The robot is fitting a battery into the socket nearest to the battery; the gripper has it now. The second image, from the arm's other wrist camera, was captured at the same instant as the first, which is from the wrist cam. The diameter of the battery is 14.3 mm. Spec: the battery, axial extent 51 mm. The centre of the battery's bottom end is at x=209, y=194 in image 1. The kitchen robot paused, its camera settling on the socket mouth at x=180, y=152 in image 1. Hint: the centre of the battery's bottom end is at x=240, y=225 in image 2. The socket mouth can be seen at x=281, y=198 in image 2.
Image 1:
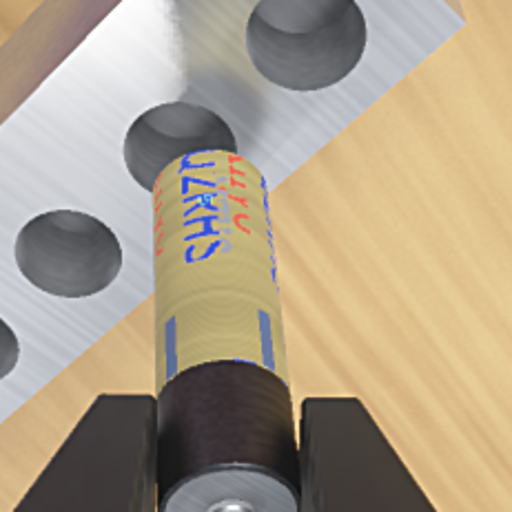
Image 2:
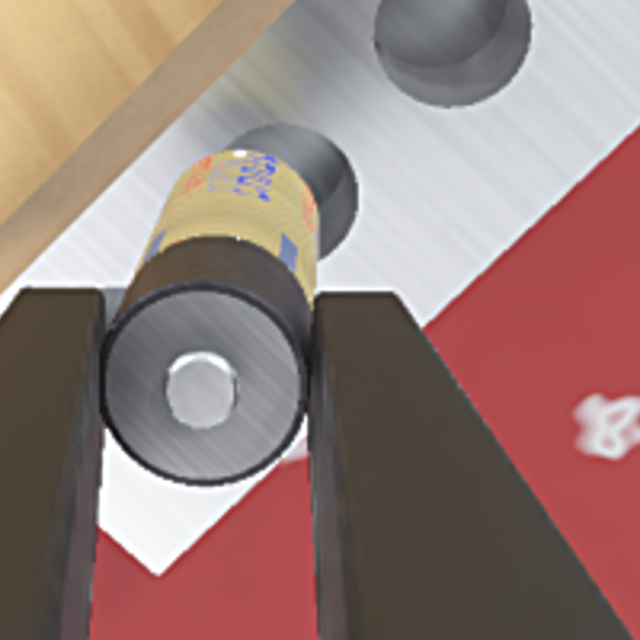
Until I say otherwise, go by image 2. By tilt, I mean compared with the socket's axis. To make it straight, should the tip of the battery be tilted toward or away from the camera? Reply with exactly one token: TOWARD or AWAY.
TOWARD

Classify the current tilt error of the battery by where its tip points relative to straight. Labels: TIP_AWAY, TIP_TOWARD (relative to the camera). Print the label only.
TIP_AWAY

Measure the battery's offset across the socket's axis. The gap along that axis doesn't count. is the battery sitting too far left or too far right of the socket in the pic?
too far left

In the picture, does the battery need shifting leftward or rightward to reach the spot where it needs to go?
It needs shifting rightward.

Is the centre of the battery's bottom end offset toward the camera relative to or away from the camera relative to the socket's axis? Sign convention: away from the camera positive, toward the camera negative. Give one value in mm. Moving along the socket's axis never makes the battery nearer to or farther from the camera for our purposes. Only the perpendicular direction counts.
-0.6

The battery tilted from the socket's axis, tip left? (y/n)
No

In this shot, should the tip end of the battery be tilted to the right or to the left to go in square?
It should be tilted to the left.
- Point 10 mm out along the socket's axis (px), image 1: x=177, y=194
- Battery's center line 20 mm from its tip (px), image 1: x=217, y=304
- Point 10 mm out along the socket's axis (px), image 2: x=285, y=230
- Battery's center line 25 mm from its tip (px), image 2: x=224, y=293
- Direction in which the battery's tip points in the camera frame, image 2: [0.07, -0.19, 0.98]
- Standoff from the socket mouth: 9.6 mm
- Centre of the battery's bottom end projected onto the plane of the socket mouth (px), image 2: x=239, y=194
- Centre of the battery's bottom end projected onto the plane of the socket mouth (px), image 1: x=211, y=154

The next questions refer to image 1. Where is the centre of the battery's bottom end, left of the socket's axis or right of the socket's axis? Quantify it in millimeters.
4.1 mm right

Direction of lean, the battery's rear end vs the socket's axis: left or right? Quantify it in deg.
4° right

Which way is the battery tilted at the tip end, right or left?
Left
